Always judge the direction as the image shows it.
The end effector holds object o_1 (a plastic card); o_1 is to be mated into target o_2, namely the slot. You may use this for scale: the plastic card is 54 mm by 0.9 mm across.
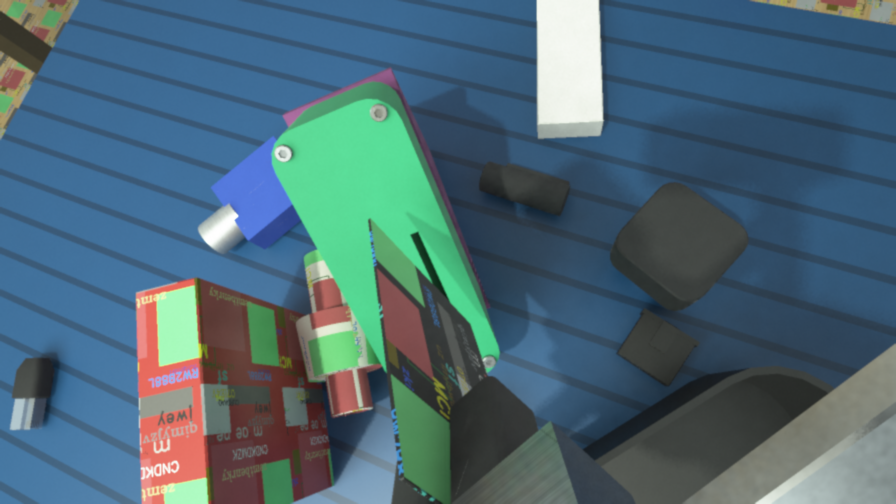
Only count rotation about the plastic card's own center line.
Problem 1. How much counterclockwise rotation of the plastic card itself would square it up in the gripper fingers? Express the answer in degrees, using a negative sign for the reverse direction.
8
